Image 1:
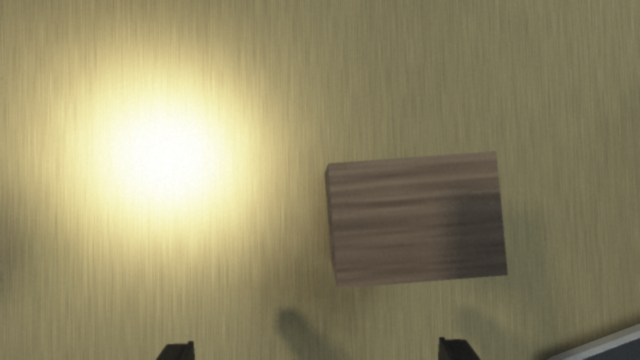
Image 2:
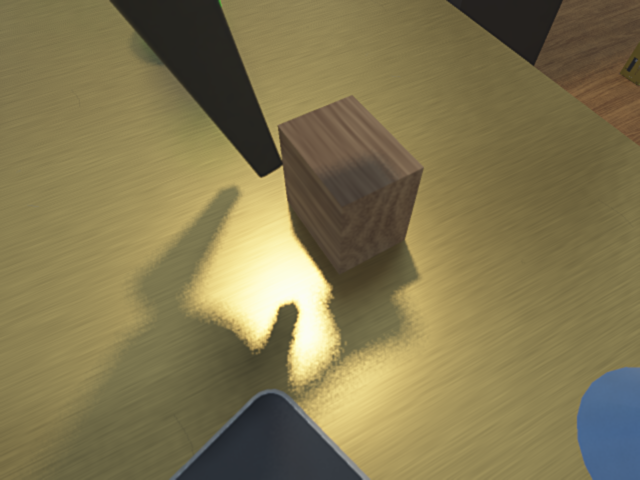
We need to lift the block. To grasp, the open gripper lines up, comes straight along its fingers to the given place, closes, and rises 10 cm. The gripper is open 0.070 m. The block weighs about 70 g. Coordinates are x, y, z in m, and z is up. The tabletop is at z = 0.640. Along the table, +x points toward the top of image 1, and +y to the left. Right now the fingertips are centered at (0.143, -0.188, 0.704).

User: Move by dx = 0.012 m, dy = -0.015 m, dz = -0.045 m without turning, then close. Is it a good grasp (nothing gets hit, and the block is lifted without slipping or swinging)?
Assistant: No.

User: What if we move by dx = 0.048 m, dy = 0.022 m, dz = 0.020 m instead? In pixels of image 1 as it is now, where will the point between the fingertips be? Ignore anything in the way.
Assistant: (225, 186)

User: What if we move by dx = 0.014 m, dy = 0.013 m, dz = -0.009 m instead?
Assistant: (274, 297)

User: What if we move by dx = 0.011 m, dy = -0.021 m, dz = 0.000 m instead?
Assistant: (390, 314)

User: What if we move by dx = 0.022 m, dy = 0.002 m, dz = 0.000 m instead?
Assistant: (308, 277)
